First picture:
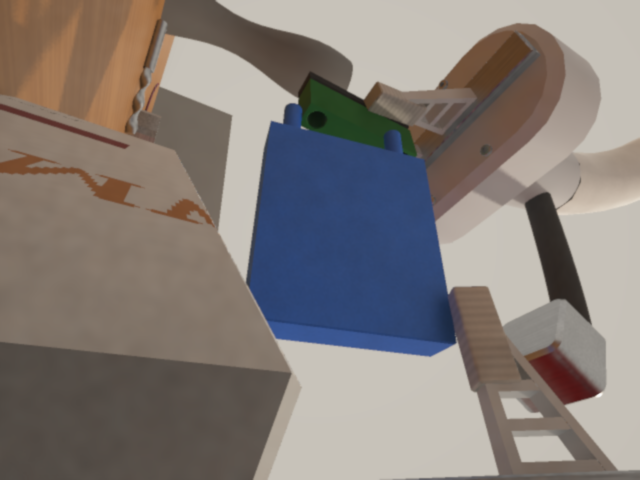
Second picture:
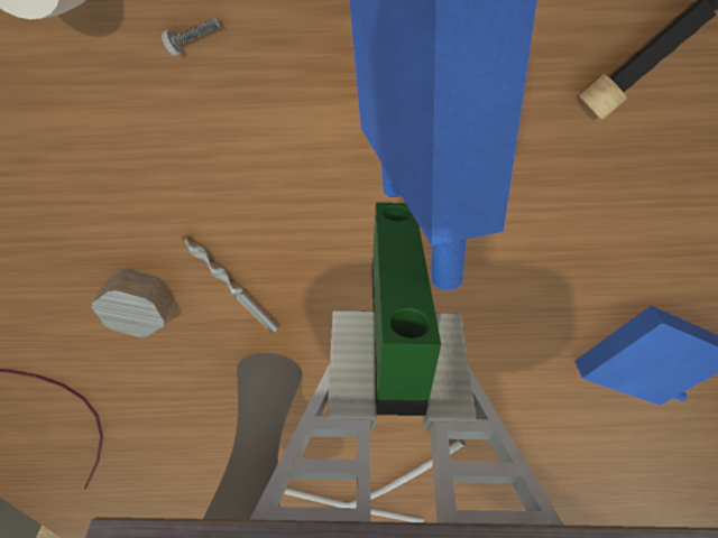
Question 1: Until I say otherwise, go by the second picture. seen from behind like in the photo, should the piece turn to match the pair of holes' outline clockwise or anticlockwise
clockwise

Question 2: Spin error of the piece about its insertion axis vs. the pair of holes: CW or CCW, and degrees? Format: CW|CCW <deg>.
CCW 12

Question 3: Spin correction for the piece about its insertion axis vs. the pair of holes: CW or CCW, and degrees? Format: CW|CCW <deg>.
CW 12

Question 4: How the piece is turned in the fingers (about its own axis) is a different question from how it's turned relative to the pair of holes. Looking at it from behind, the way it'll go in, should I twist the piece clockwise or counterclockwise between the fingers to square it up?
counterclockwise

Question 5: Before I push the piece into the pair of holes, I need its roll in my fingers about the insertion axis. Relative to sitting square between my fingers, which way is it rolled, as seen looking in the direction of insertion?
Clockwise

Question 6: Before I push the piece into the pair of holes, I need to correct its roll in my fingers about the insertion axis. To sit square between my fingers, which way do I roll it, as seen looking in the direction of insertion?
Counterclockwise

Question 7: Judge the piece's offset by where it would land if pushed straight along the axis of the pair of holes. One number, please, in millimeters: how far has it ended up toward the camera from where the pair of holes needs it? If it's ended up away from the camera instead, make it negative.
-11 mm

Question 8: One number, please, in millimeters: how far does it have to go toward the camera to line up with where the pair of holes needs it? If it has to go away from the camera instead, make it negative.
+11 mm

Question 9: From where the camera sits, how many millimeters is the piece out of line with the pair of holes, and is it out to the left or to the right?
3 mm, to the right

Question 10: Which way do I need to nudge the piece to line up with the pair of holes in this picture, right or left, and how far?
Left, 3 mm

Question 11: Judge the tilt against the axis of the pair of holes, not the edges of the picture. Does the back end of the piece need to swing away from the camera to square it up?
Yes

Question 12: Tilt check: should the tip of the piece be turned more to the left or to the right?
left

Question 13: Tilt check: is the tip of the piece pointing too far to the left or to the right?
right
